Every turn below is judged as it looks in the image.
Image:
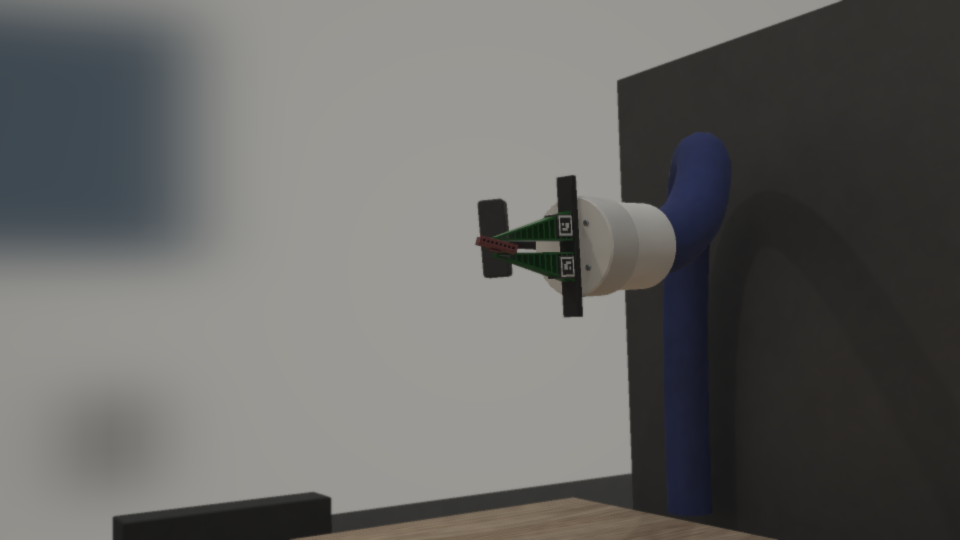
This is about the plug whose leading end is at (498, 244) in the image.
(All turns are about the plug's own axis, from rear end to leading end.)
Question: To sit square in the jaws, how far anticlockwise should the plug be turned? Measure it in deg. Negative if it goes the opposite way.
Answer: 17
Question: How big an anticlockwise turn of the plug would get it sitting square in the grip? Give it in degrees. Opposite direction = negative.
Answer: 17
